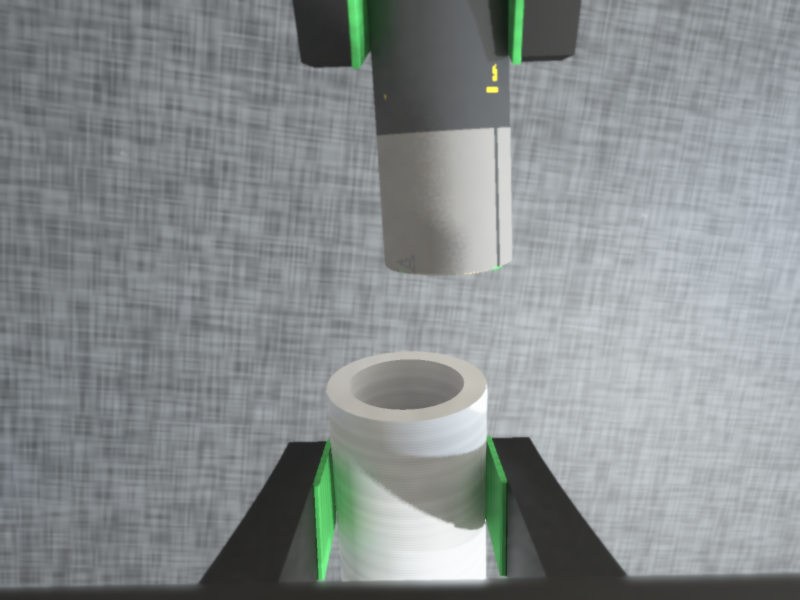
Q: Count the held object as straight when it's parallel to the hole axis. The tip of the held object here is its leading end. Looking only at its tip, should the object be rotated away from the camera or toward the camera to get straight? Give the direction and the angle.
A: Away from the camera, 3°
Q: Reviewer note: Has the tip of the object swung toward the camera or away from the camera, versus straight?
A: The tip has swung 3° toward the camera.
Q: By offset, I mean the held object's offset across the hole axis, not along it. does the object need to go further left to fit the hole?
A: yes
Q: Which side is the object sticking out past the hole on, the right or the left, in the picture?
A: right
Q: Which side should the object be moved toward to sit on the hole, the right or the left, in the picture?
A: left
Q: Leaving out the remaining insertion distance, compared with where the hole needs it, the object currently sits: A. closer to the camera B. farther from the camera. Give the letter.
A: A
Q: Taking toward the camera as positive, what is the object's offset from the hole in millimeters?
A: 4.7 mm
